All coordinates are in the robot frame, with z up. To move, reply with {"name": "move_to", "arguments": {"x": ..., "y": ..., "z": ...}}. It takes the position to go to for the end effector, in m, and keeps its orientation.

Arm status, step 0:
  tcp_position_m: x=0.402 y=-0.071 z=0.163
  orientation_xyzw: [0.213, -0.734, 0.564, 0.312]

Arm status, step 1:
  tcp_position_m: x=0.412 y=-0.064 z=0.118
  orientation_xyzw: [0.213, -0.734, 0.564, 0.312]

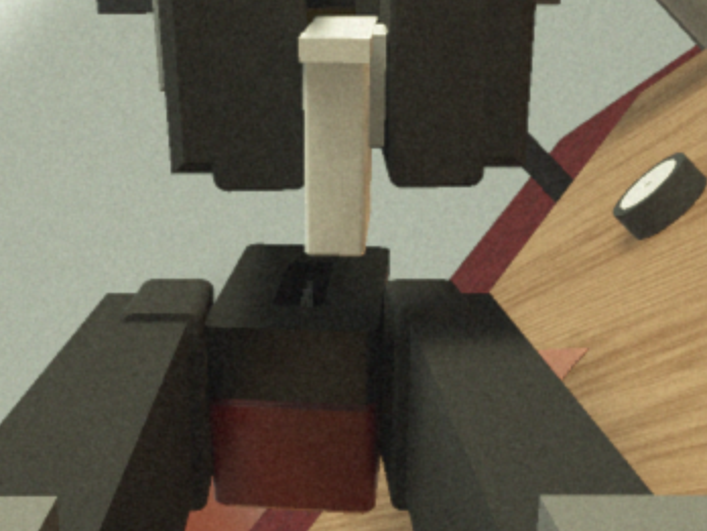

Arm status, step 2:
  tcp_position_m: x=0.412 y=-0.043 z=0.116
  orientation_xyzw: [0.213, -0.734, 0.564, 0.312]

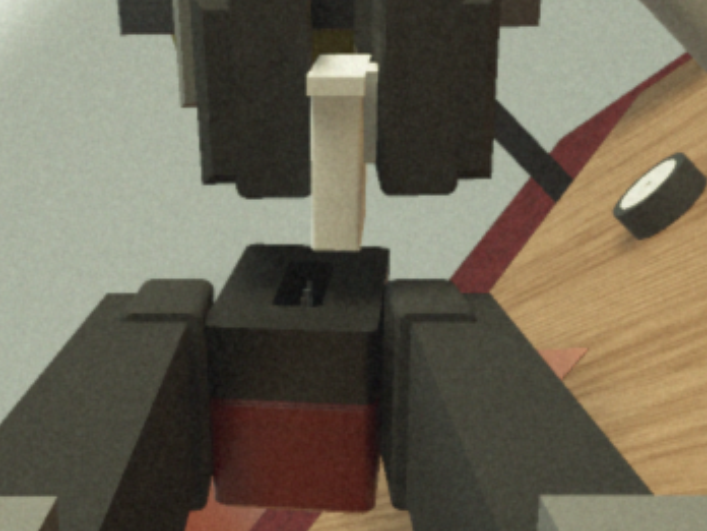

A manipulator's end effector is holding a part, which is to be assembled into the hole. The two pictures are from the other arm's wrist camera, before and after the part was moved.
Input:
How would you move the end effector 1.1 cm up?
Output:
{"name": "move_to", "arguments": {"x": 0.412, "y": -0.043, "z": 0.127}}

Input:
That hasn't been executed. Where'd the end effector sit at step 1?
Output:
x=0.412 y=-0.064 z=0.118

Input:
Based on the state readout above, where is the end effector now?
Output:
x=0.412 y=-0.043 z=0.116
